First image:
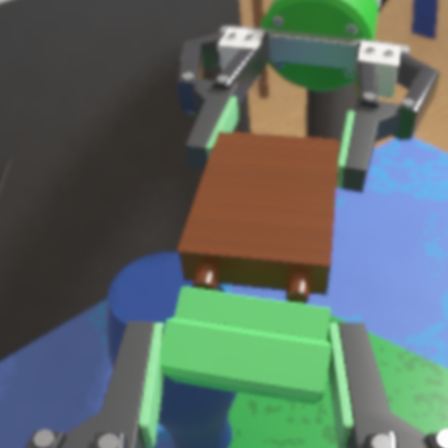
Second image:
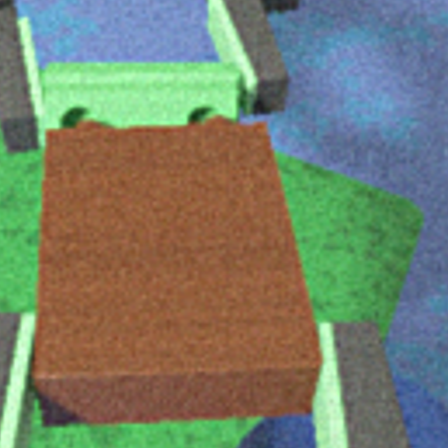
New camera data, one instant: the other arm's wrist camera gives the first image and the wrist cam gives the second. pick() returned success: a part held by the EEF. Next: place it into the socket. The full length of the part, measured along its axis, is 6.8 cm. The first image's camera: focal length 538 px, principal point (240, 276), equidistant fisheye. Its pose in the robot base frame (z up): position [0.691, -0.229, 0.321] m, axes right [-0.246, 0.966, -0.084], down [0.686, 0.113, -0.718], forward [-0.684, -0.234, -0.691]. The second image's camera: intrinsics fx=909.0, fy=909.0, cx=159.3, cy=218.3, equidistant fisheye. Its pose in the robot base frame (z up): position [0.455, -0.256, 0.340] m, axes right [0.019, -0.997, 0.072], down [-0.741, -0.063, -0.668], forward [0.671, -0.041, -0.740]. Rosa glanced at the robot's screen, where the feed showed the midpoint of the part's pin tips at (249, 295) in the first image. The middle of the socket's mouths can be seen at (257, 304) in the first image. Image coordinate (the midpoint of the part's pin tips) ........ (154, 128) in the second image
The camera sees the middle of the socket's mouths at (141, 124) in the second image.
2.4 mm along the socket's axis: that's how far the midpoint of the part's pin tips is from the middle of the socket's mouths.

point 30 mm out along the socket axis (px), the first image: (275, 207)
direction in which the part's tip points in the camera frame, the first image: [-0.17, 0.76, -0.63]
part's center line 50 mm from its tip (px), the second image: (171, 311)
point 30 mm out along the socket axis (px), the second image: (141, 171)
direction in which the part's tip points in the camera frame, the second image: [-0.06, -0.68, 0.73]
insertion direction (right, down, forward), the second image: [-0.01, -0.37, 0.93]
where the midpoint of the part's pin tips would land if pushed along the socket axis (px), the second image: (154, 124)
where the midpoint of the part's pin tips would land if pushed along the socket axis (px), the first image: (247, 303)
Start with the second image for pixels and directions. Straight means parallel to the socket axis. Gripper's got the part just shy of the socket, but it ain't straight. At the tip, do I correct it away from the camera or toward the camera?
Away
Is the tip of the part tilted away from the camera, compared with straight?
No
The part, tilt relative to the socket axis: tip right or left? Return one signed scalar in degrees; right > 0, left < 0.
-3
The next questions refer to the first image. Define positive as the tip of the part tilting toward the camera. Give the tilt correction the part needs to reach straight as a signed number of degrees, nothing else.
-21
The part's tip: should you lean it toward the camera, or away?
away
